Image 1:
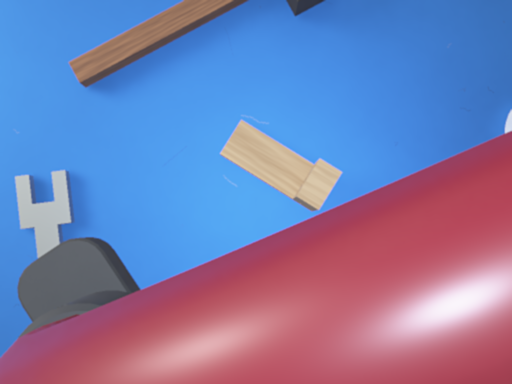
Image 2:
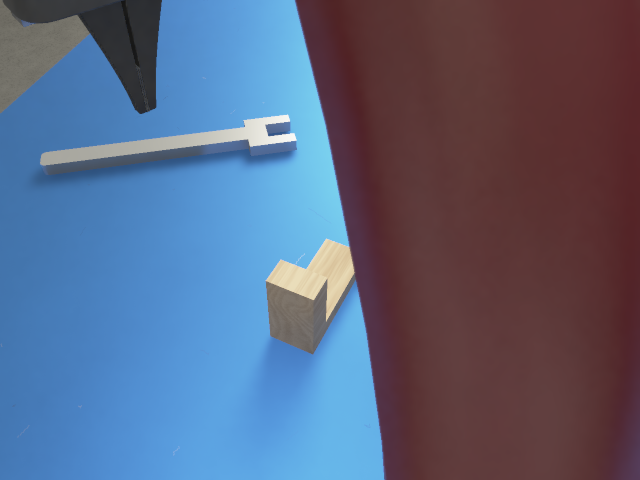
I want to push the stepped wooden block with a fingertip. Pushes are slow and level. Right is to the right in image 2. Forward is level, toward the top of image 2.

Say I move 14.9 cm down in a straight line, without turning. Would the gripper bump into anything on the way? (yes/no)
yes
